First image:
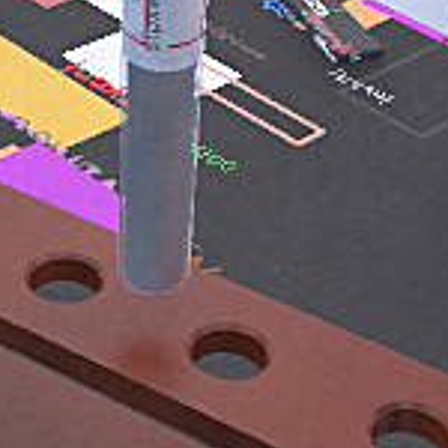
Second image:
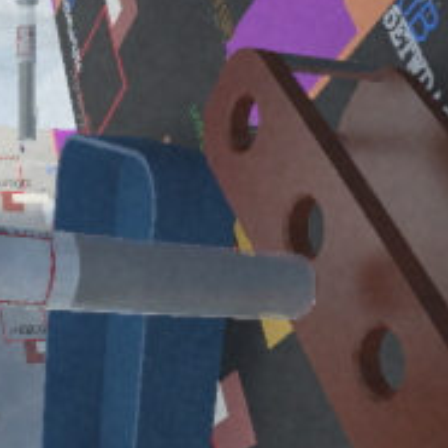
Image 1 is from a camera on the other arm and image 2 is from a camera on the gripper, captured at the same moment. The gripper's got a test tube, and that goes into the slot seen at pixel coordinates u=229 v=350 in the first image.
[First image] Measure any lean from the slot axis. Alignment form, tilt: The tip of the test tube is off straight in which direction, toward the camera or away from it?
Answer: The tip is off straight by 6° away from the camera.
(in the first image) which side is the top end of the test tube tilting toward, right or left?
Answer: left
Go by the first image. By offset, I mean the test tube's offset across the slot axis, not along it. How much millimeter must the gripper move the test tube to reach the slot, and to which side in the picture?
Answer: 15.9 mm to the right
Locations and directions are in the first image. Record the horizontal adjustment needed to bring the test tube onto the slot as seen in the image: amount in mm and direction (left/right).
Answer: 15.9 mm right
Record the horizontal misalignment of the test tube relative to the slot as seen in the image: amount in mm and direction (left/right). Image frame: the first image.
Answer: 15.9 mm left
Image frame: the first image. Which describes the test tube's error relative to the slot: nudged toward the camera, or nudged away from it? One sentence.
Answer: It's nudged away from the camera.
